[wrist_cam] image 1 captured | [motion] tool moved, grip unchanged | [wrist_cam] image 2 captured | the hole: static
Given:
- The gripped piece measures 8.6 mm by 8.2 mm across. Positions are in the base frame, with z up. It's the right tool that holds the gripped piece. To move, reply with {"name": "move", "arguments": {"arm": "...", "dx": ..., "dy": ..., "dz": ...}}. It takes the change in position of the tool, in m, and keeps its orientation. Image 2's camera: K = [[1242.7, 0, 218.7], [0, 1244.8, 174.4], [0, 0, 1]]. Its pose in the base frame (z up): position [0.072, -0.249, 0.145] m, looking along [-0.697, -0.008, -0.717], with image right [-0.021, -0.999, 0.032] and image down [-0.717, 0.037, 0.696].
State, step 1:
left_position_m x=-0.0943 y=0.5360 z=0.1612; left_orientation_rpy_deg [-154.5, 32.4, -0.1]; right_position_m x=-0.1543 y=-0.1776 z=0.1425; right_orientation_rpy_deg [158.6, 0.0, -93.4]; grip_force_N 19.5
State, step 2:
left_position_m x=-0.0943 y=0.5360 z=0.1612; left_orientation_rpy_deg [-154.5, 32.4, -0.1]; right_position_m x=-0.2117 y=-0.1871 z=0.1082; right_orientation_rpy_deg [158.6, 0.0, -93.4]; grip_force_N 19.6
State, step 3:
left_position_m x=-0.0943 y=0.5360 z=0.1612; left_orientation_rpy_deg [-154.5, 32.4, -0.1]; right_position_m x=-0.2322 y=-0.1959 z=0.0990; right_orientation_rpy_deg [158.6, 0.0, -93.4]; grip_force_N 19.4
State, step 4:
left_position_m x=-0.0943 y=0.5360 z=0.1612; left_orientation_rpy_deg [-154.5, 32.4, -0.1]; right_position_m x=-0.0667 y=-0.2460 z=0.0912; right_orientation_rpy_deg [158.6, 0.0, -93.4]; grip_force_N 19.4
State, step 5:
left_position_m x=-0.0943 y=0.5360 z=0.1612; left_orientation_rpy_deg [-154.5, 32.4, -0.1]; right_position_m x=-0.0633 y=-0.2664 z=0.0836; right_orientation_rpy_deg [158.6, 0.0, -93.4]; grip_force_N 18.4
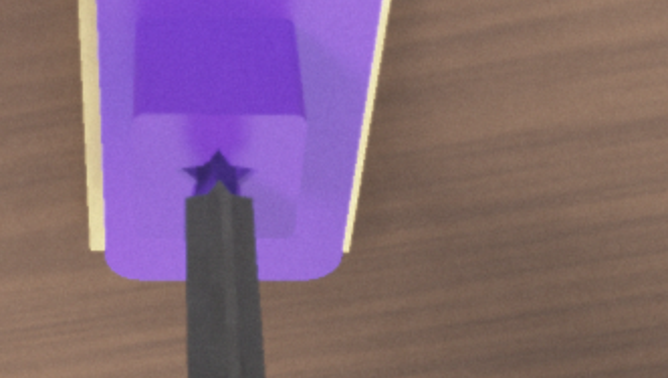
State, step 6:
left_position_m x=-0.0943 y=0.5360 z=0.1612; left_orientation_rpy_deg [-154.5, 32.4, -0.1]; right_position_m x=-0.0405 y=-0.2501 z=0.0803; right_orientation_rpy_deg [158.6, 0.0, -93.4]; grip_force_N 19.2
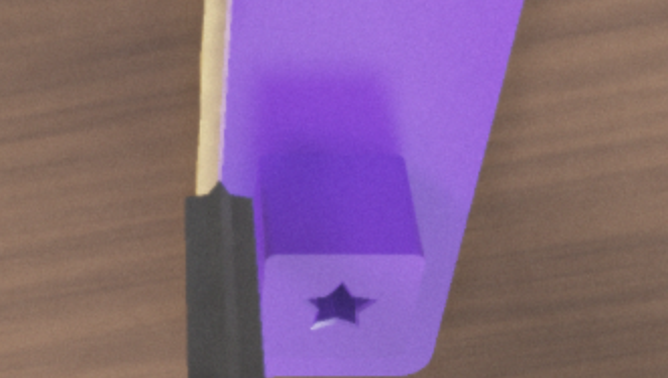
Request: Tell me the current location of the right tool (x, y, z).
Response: x=-0.0405 y=-0.2501 z=0.0803
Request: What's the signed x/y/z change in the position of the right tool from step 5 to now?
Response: x=0.0228 y=0.0163 z=-0.0033
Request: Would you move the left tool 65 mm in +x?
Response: {"name": "move", "arguments": {"arm": "left", "dx": 0.0650, "dy": 0.0000, "dz": 0.0000}}
